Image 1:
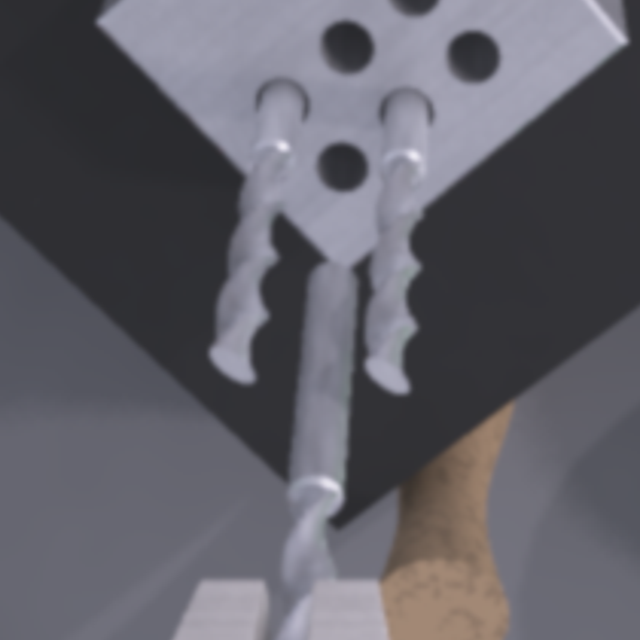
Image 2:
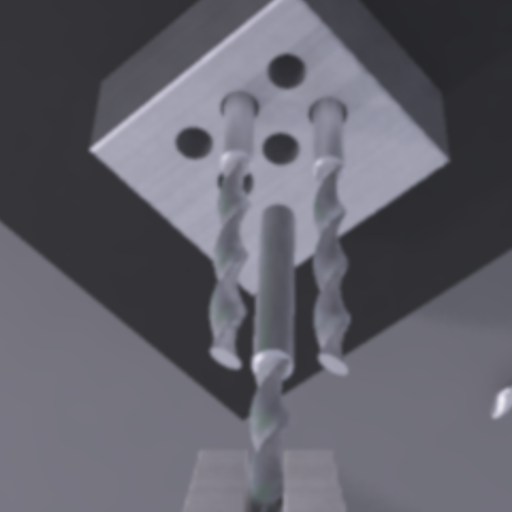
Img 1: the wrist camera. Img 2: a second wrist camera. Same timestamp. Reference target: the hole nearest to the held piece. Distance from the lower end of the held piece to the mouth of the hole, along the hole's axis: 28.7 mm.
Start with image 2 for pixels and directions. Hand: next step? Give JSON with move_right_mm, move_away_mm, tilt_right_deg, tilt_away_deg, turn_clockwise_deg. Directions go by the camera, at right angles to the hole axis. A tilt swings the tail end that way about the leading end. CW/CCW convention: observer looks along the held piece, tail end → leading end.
{"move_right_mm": 0.8, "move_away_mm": -2.5, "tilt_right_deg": 0, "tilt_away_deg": 6, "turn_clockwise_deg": 0}
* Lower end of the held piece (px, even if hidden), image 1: [333, 280]
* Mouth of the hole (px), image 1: [342, 167]
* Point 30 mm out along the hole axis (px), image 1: [323, 314]
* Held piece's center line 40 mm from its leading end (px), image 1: [307, 586]
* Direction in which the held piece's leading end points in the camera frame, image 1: [0.00, -0.70, 0.71]
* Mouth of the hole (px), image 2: [286, 71]
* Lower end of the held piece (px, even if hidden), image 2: [278, 217]
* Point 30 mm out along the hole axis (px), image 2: [285, 206]
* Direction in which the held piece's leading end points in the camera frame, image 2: [0.00, -0.65, 0.76]
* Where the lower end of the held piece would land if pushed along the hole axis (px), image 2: [280, 88]
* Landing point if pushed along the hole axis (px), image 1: [350, 143]

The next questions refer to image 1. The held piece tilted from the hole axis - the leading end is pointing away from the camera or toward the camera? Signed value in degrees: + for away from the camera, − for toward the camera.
-6

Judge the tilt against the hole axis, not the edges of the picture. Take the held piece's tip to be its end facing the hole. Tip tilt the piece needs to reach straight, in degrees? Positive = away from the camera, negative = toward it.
+6°
